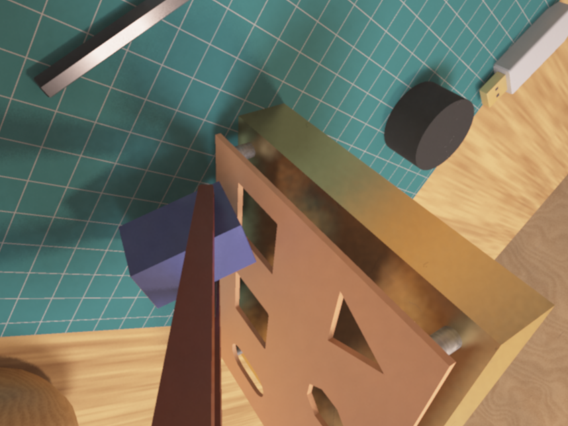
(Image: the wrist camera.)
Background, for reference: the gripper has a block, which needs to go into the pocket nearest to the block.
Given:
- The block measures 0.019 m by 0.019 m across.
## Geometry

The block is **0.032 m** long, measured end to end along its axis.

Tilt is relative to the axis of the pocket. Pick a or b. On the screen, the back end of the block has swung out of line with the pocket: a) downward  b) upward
a

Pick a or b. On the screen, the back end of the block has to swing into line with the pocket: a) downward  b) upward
b

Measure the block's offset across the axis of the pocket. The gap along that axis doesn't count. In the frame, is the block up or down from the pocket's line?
It's up from the line in the frame.

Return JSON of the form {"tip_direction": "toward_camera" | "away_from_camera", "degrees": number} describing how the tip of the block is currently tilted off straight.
{"tip_direction": "toward_camera", "degrees": 21}

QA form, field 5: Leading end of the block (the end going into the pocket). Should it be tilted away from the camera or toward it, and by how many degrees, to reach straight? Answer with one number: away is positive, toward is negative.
21°
